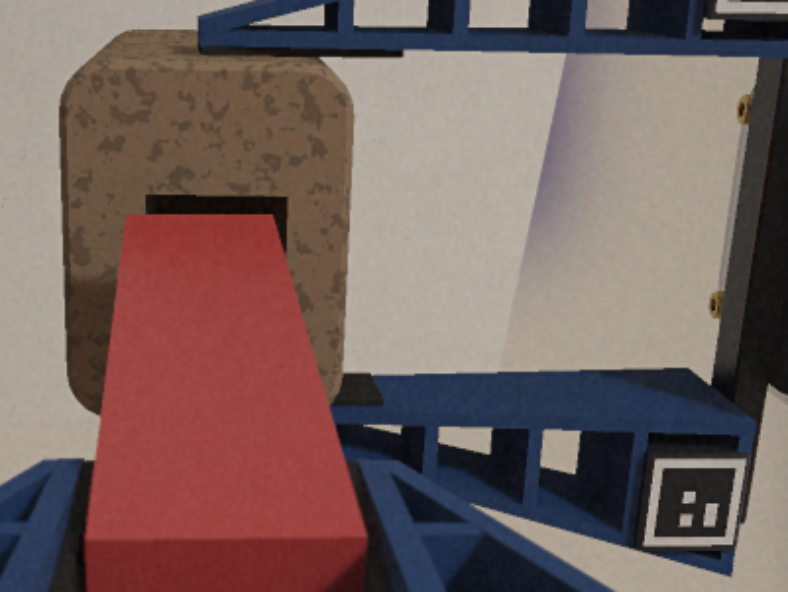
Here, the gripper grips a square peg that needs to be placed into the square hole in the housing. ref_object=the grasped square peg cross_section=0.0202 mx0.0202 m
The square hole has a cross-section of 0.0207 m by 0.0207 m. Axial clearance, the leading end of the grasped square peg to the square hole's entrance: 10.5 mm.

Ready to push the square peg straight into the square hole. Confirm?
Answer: Not yet. Tilt the square peg's back end 3 deg toward the top of the picture, pivoting on its leading end. Move the square peg 2.3 mm to the right and 0.5 mm toward the top of the picture. Then push it straight in.
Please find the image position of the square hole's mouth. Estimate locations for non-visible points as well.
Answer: [216, 266]
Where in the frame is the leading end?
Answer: [199, 285]
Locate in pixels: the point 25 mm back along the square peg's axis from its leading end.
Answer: [203, 339]
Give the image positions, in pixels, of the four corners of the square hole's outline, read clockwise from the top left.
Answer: [145, 194], [288, 196], [283, 336], [146, 334]
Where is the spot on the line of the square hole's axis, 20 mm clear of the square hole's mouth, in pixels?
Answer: [216, 297]
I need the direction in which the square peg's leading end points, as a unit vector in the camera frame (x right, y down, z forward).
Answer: [-0.05, -0.43, 0.90]
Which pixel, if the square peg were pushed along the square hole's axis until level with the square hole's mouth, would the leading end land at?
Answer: [200, 270]
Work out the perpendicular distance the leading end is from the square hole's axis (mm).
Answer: 2.4 mm
